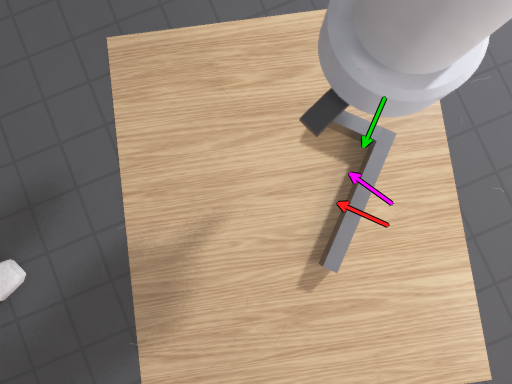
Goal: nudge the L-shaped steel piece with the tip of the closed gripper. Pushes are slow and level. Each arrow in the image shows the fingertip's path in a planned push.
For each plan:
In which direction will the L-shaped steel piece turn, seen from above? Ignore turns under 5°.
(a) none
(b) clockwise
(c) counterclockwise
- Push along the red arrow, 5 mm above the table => b
